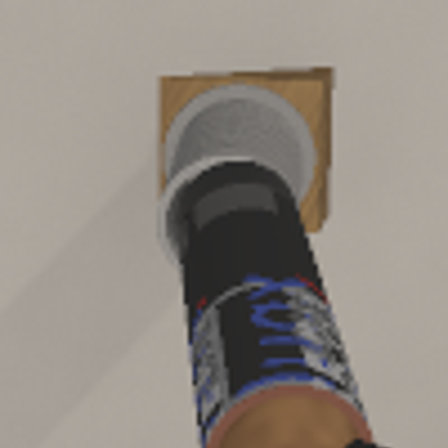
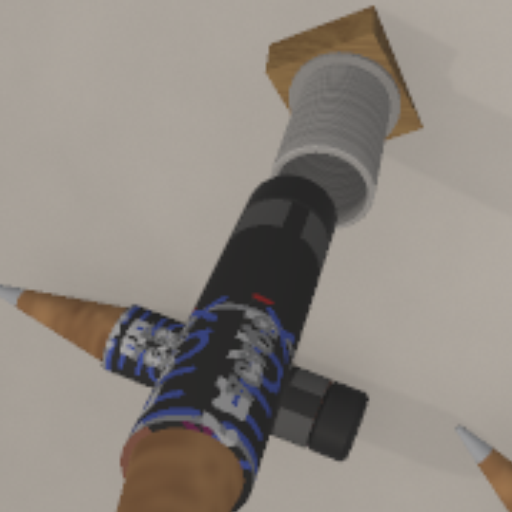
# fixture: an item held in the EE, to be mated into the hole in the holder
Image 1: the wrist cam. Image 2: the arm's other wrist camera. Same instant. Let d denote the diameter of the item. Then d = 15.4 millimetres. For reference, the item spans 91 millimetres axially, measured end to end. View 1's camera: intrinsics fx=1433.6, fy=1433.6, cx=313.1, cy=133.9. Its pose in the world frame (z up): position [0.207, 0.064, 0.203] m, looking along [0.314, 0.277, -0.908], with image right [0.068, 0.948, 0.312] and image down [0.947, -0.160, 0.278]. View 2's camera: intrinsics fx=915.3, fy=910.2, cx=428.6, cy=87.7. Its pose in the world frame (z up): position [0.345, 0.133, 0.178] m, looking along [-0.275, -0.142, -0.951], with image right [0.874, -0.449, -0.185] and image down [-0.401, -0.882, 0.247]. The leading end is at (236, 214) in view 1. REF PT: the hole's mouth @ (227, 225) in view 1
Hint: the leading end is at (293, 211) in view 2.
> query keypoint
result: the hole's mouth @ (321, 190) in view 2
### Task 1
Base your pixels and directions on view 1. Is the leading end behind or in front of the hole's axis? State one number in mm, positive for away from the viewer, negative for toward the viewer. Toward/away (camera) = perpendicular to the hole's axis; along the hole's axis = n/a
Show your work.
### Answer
View 1: leading end at (236, 214), hole at (227, 225)
View 2: leading end at (293, 211), hole at (321, 190)
Let g be the gap along the axis, d the offset away from view 1's camera, and s the offset to the right in view 1
s ≈ 0.9 mm
In view 1 it looks -1.5 mm out along the axis: 0.35 g + 0.94 d - 0.01 s = -1.5
In view 2 it looks 4.6 mm out along the axis: 0.63 g - 0.39 d - 0.67 s = 4.6
Solving: g = 5.9 mm, d = -3.8 mm
Answer: -3.8

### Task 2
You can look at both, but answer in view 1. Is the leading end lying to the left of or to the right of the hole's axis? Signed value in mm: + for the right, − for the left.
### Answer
0.9

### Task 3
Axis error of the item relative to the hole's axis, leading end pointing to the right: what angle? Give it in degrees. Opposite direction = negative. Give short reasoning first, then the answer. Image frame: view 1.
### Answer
Leading end at (236, 214)
50 mm back along its center line: (280, 417)
If it were straight, that would be at (207, 397)
The difference has a component of 75.1 px to the right
At about 10.7 px/mm, that's 75.1 / 10.7 = 7.0 mm
Its rear end leans asin(7.0 / 50) = 8° that way, so its leading end points to the left
Answer: -8
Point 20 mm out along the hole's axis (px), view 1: (217, 284)
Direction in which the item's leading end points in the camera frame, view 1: [-0.13, -0.33, 0.94]
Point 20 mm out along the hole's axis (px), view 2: (301, 268)
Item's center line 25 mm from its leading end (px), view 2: (257, 299)
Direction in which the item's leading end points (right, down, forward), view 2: [0.08, -0.40, 0.92]
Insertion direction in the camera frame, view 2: [0.06, -0.52, 0.85]
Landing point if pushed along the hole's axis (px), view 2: (299, 190)
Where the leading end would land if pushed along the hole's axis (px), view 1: (238, 199)

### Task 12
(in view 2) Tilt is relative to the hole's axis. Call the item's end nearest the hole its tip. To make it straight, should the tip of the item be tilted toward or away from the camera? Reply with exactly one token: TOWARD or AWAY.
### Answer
TOWARD

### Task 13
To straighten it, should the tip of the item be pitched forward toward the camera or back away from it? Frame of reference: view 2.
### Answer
The tip should be pitched forward toward the camera.
